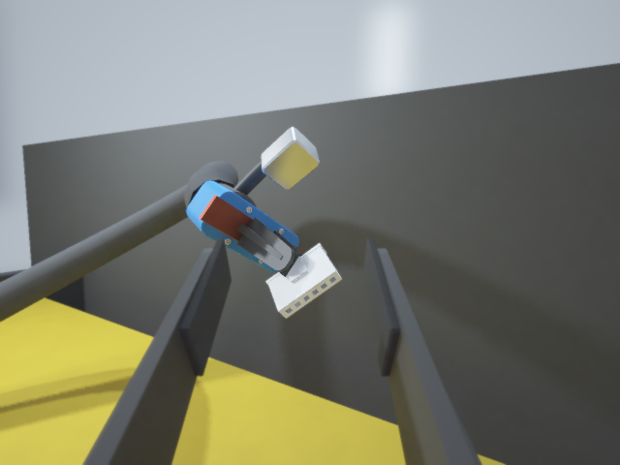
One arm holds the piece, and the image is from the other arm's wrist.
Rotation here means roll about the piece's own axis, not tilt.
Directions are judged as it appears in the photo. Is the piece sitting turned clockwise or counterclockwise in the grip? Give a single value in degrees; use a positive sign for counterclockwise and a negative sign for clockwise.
-13.9
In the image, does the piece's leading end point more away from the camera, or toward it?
Toward
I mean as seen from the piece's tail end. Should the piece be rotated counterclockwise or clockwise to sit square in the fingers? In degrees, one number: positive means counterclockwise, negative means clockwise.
-13.9
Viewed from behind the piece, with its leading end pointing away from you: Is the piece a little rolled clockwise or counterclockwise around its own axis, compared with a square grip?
Counterclockwise
